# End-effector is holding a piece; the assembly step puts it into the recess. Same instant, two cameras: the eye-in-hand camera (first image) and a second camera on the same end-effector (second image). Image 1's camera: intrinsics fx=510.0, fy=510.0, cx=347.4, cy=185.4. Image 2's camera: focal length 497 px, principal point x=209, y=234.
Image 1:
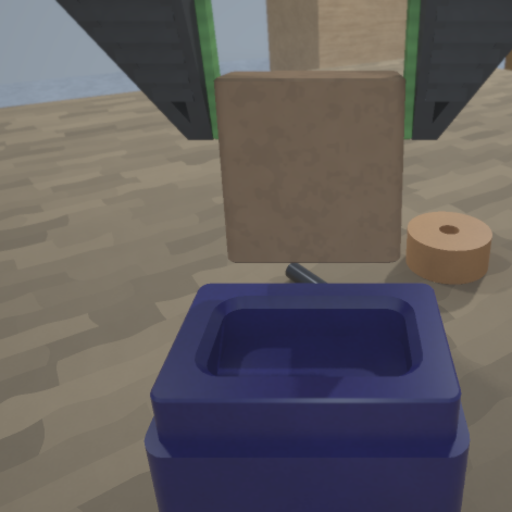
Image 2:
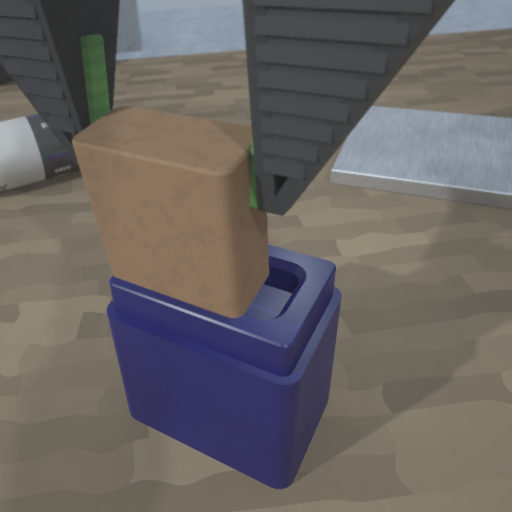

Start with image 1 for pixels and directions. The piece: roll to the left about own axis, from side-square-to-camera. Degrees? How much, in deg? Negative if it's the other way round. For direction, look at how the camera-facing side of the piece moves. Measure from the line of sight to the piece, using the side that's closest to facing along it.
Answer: +4.0
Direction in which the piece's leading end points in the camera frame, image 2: [0.10, 0.77, 0.63]
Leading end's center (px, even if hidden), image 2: x=189, y=273
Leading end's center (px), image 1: x=316, y=246
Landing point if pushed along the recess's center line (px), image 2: x=192, y=306
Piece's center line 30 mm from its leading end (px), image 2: x=166, y=141
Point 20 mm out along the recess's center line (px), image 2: x=218, y=197
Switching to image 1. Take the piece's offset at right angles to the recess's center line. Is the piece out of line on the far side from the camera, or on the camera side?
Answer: On the far side from the camera, 13.0 mm.
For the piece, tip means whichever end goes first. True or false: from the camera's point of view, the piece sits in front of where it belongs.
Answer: False
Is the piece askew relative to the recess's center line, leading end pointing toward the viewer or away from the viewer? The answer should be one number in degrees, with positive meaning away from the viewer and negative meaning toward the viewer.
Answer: -5.6
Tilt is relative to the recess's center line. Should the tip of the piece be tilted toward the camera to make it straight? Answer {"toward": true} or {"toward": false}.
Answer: {"toward": false}
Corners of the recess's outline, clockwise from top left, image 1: x=225, y=301, x=403, y=301, x=415, y=368, x=200, y=368
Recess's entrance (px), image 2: x=222, y=272
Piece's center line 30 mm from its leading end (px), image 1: x=312, y=82
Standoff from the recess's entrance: 9.0 mm
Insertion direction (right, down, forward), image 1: [0.00, 0.92, 0.39]
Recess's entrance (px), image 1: x=311, y=331
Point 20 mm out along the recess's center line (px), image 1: x=307, y=226
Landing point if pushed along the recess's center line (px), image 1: x=317, y=287
